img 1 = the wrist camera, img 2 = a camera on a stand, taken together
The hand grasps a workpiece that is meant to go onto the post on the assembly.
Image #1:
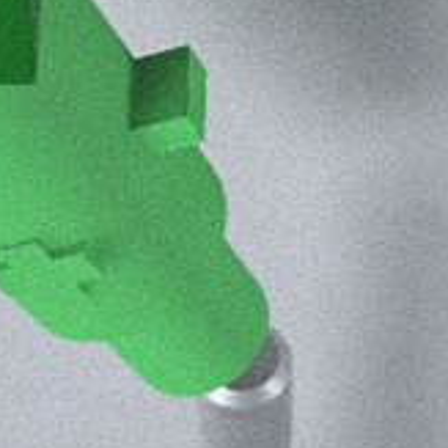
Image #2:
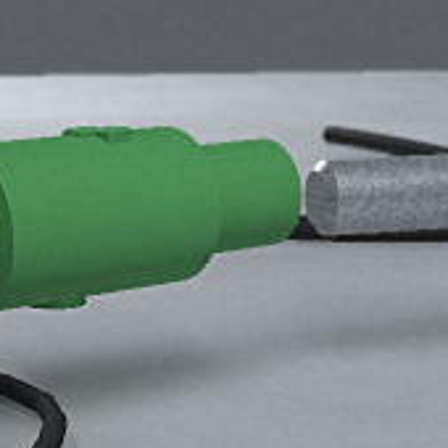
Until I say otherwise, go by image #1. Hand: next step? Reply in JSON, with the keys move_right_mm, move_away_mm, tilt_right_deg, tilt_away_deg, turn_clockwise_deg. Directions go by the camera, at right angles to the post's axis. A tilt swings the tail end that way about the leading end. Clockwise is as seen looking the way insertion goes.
{"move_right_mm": 4.1, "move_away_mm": 1.6, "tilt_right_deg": 21, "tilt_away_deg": -2, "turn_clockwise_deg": 0}
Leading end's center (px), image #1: [200, 330]
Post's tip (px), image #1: [241, 356]
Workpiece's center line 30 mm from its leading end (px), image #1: [58, 168]
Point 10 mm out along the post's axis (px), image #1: [238, 310]
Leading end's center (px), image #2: [267, 191]
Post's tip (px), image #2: [315, 198]
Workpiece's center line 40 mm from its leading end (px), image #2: [43, 220]
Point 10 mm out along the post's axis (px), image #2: [253, 202]
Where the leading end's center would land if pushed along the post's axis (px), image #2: [325, 188]
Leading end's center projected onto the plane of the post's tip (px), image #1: [204, 373]
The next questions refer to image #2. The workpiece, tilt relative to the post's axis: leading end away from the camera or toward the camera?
Away
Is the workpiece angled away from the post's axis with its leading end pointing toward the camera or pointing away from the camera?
Away
